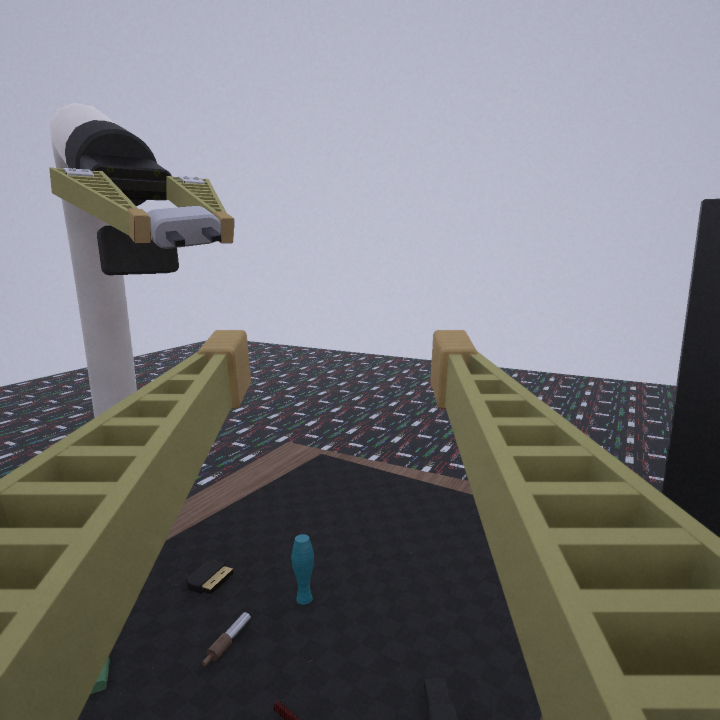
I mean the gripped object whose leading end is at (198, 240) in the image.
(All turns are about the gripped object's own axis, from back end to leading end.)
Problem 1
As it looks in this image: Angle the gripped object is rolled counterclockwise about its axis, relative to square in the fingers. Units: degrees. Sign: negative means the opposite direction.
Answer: 7
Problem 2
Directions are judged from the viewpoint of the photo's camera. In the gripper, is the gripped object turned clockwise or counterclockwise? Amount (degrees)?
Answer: 7° counterclockwise
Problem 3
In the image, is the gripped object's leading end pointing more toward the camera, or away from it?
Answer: toward
